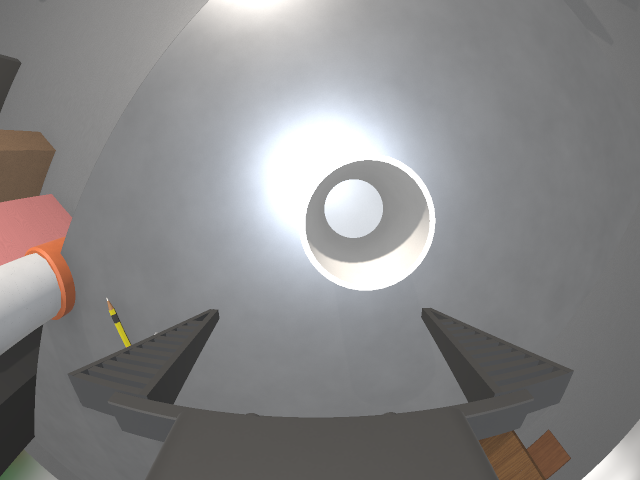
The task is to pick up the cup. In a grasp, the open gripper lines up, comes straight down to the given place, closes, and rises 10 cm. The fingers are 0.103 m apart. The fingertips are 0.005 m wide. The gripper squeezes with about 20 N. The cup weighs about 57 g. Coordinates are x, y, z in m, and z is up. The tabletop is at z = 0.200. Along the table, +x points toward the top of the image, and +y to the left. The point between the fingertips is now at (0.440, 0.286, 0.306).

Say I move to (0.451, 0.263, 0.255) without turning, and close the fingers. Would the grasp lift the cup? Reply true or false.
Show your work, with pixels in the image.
Open fingertips: (275, 265) and (431, 263)
Their height above the table: 0.055 m
Way in: clear.
The fingers overlap it by 0.023 m from their tips.
They meet a corner or a slope.
That's too steep for friction to hold.
Answer: false

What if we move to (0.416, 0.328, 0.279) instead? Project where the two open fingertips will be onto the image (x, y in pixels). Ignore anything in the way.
(177, 324) and (336, 330)

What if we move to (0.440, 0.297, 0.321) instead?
(187, 326) and (408, 328)
